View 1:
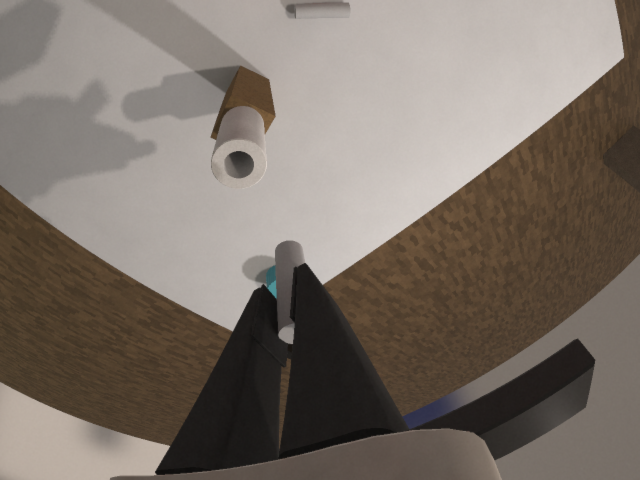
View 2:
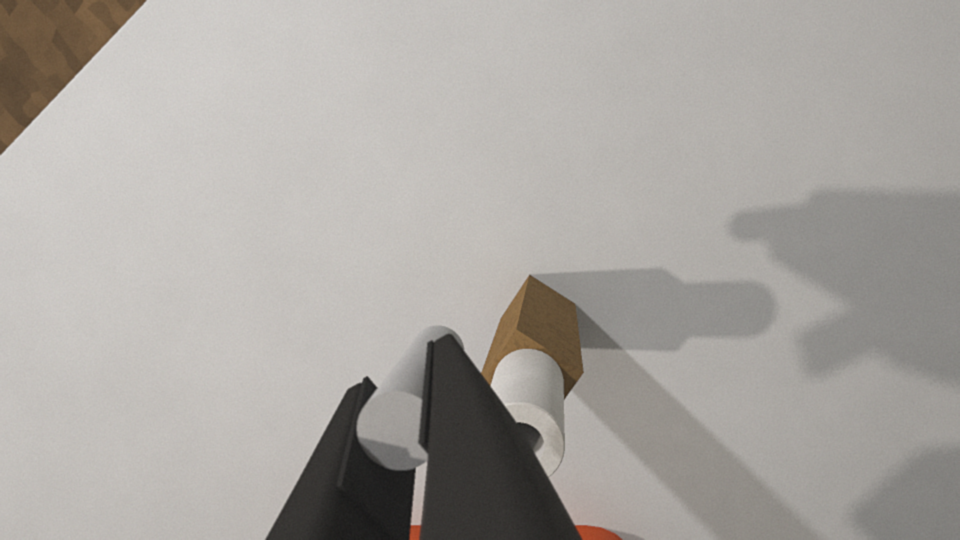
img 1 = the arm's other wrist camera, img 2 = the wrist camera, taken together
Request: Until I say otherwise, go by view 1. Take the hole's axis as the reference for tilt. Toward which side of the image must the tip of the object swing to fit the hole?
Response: Left
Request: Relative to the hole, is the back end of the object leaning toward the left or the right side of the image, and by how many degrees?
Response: Toward the left side, 2 degrees
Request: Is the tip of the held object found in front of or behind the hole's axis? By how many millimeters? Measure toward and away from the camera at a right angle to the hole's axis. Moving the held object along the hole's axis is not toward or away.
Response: 31.1 mm behind
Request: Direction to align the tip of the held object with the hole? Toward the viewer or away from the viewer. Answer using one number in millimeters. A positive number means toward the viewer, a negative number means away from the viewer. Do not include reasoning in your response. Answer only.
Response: 31.1
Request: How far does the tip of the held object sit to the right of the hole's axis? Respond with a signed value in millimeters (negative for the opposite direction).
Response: 18.7
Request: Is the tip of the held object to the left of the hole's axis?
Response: no
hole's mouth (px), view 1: (238, 165)
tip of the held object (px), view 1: (288, 251)
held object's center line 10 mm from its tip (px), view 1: (290, 267)
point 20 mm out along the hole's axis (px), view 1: (236, 190)
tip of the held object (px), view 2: (438, 350)
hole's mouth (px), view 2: (520, 445)
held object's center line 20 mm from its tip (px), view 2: (422, 383)
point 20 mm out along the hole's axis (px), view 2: (514, 484)
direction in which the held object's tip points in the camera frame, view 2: [0.09, -0.18, 0.98]
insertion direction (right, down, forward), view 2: [0.12, -0.18, 0.98]
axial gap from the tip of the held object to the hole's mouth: 20.7 mm
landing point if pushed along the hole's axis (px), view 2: (453, 326)
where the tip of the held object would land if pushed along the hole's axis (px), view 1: (284, 221)
